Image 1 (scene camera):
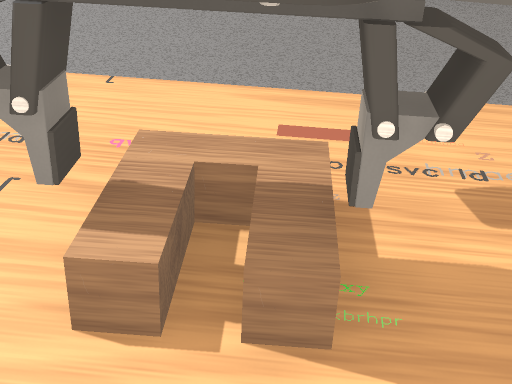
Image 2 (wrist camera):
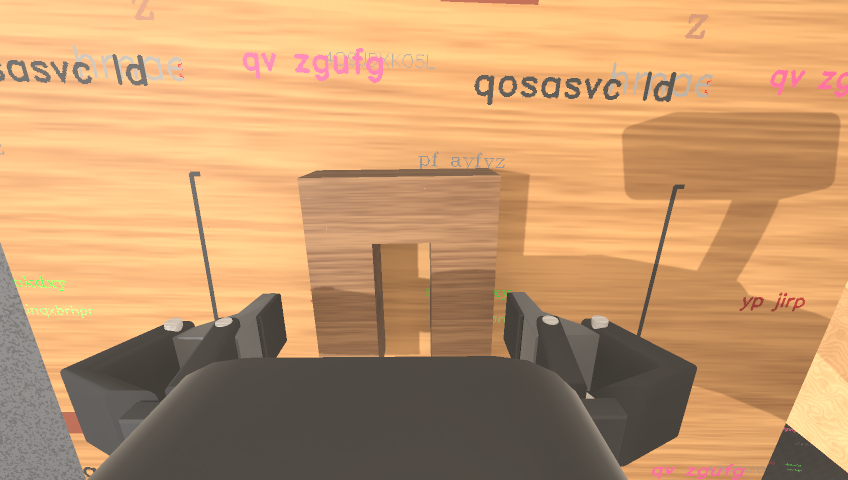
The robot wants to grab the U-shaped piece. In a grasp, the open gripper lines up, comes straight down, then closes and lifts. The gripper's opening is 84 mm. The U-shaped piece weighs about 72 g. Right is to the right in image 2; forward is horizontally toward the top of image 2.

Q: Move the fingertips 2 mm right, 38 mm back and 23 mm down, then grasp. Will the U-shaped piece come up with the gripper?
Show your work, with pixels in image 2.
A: Open fingertips: (316, 362) and (492, 361)
Their height above the table: 8 mm
Way in: clear.
The fingers overlap it by 16 mm from their tips.
Width at the pads: 71 mm
Once gripped, the pads press on it head-on.
Weight: about 72 g
Center of mass: (404, 268), 45 mm horizontally from the middle of where it's gripped
The pads can hold that.
Answer: Yes

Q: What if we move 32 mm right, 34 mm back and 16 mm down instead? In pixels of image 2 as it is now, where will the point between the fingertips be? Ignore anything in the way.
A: (469, 362)

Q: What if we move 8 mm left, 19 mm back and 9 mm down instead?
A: (377, 344)

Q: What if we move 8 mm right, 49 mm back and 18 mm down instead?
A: (417, 388)

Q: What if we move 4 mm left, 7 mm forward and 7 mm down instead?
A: (386, 290)
